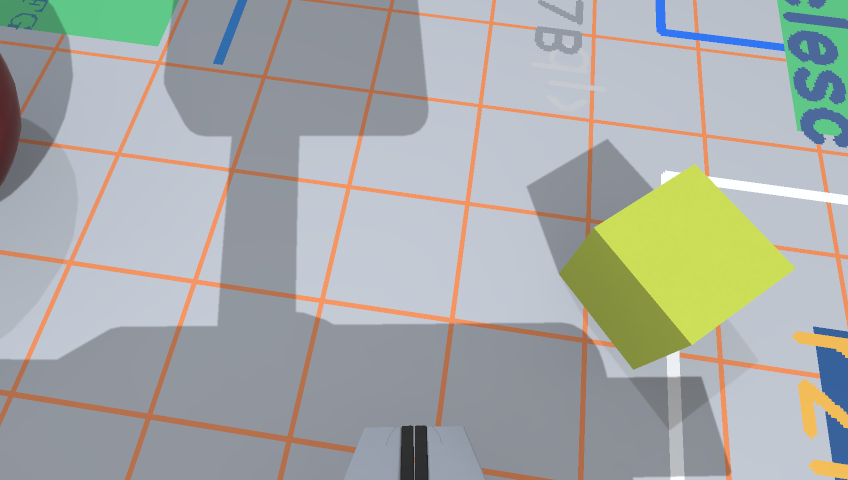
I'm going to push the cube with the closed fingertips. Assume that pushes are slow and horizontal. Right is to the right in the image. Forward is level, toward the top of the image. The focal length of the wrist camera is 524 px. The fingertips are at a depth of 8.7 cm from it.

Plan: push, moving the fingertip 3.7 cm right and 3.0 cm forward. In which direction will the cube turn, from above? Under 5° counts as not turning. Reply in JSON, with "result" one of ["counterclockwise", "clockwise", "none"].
{"result": "clockwise"}

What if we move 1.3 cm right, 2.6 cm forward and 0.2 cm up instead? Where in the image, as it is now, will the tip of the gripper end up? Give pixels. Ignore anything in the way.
[485, 290]

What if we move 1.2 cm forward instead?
[414, 370]
